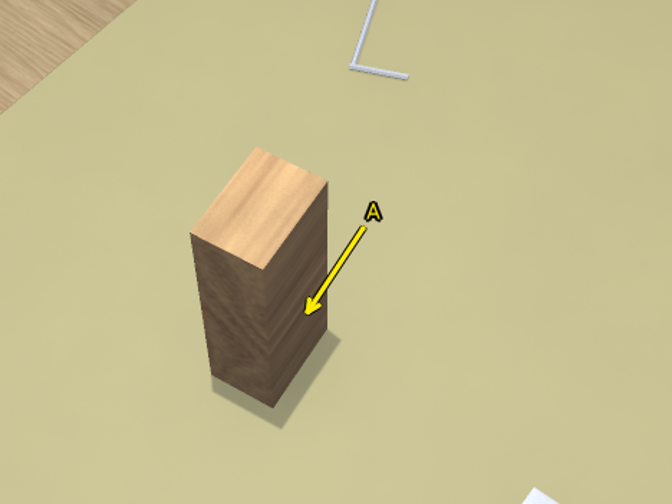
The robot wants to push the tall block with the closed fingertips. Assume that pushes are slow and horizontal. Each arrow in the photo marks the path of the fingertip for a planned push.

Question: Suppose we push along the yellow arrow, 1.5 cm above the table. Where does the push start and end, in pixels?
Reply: From (363, 228) to (307, 311)

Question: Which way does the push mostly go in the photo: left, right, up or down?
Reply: down

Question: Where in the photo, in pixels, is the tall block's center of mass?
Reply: (265, 285)

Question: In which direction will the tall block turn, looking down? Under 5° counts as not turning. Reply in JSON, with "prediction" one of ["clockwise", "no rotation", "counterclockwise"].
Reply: {"prediction": "clockwise"}
